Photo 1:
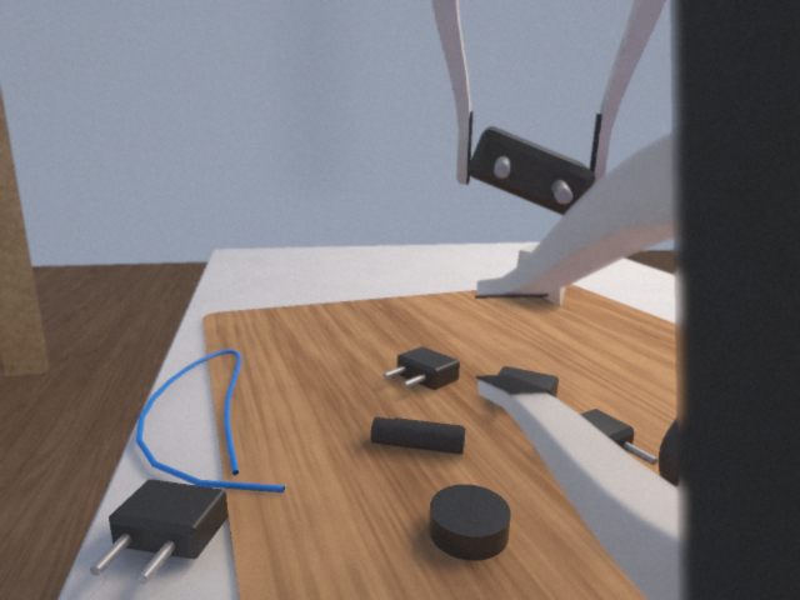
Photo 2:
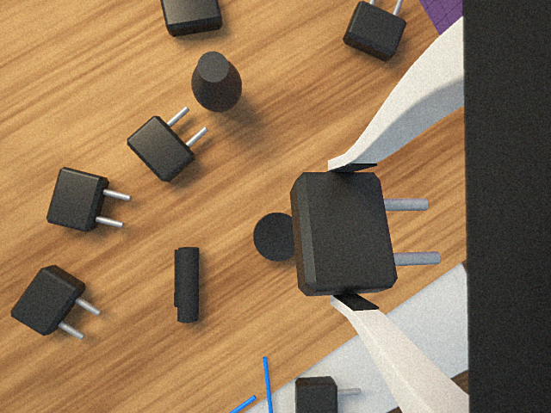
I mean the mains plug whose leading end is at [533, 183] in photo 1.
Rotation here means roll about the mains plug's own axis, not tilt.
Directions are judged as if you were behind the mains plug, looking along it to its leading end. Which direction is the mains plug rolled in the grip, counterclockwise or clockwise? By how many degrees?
Counterclockwise, 20 degrees
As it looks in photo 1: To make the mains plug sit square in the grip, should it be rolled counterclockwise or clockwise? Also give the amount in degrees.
Counterclockwise, 20 degrees
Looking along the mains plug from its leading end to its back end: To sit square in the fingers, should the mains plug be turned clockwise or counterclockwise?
Counterclockwise
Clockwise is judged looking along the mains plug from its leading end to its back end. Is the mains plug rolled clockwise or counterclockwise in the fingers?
Clockwise
